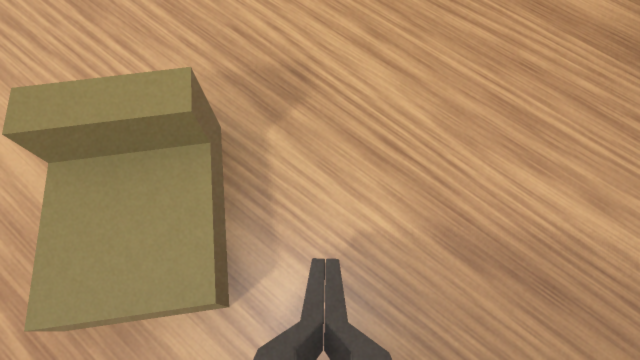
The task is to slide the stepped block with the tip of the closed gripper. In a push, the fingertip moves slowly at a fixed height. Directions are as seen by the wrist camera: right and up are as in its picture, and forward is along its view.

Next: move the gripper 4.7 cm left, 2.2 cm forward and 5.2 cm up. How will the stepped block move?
It slides, and turns counterclockwise by about 15° (seen from above).

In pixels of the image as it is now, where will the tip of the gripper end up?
[201, 122]

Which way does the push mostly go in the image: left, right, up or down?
up

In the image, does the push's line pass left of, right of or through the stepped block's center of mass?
Right of it
